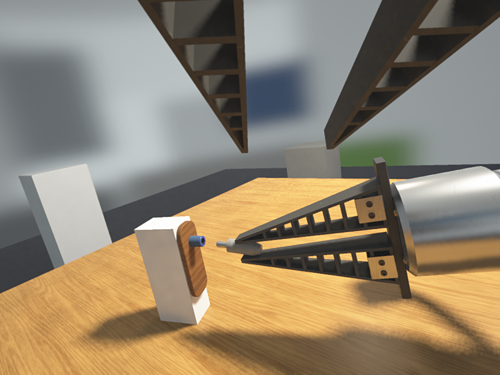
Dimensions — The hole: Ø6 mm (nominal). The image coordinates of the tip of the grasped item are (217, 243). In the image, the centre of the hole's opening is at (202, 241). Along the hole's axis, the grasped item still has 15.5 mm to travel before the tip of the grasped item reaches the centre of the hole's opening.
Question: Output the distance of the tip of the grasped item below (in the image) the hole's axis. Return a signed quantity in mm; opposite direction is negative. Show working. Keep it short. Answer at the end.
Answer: Tip at (217, 243), hole at (202, 241)
Gap along the axis ≈ 15.5 mm
Pushed straight in, it lands at (201, 244)
Its miss has a component of 2.8 px toward the bottom of the picture
Scale that way ≈ 1.13 px/mm
Offset = 2.8 / 1.13 = 2.5 mm
Answer: 2.5

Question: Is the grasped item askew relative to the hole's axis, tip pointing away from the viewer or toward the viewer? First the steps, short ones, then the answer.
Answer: If it were straight, the grasped item would be seen about 63° from end-on
It's seen about 68° from end-on
Its tail end leans 68 - 63 = 5° away from the viewer, so its tip points toward the viewer
Answer: Toward

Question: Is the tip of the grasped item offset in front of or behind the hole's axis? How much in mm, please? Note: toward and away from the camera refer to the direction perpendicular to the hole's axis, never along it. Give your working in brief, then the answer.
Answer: Tip at (217, 243), hole at (202, 241)
Gap along the axis ≈ 15.5 mm
Pushed straight in, it lands at (201, 244)
Its miss has a component of 1.4 px toward the viewer
Scale that way ≈ 0.56 px/mm
Offset = 1.4 / 0.56 = 2.5 mm
Answer: In front, 2.5 mm

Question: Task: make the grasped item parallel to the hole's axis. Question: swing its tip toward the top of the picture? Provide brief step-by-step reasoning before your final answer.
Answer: Tip at (217, 243)
30 mm back along its center line: (249, 247)
If it were straight, that would be at (249, 243)
The difference has a component of 4.2 px toward the bottom of the picture
At about 1.21 px/mm, that's 4.2 / 1.21 = 3.5 mm
Its tail end leans asin(3.5 / 30) = 7° that way, so its tip points toward the top of the picture
Answer: No

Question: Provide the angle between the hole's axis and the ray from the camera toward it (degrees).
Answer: 60°
